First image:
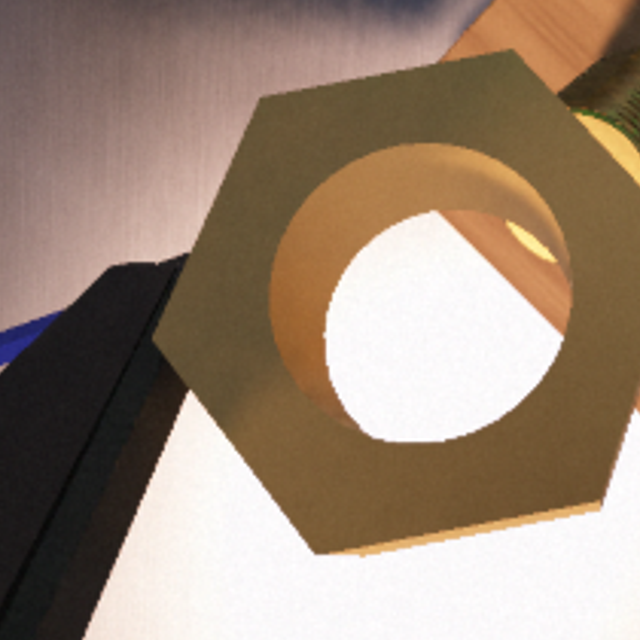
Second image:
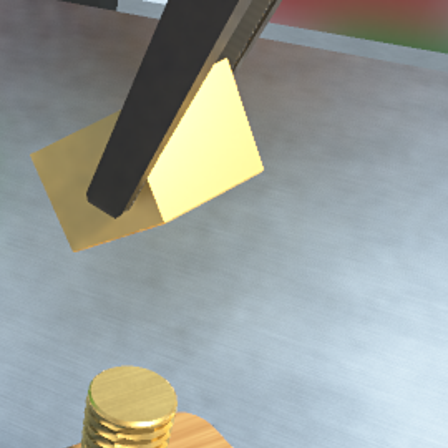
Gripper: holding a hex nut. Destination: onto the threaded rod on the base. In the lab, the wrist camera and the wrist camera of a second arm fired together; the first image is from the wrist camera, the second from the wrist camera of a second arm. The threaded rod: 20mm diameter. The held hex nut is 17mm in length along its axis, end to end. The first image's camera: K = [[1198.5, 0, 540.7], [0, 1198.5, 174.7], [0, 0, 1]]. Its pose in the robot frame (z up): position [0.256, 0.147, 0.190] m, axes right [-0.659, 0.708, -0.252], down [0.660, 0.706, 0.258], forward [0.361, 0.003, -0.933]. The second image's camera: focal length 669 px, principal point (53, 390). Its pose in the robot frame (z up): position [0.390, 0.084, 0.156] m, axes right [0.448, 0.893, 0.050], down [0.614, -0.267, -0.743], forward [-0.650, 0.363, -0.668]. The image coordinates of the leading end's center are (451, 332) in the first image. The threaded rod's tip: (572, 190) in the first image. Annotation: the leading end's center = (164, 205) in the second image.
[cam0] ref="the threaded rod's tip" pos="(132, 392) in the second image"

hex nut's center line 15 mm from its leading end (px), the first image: (424, 293)
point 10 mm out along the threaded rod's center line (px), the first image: (551, 215)
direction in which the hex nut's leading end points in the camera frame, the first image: [0.05, 0.30, 0.95]
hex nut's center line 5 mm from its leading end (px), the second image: (153, 177)
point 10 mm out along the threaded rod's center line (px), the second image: (139, 356)
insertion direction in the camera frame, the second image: [-0.05, 0.74, 0.67]
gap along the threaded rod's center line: 43.4 mm
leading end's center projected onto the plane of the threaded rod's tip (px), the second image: (131, 392)
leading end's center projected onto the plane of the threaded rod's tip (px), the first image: (572, 188)

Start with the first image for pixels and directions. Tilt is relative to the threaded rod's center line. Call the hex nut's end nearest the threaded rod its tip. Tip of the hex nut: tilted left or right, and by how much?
Left by 9°

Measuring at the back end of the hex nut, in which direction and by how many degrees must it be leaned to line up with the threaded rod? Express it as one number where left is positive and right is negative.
+9°

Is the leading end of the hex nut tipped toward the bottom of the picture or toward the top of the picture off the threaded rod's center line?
down

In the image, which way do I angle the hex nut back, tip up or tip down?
Tip up

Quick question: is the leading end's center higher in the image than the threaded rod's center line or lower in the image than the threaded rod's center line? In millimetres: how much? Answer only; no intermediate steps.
higher, 0.2 mm
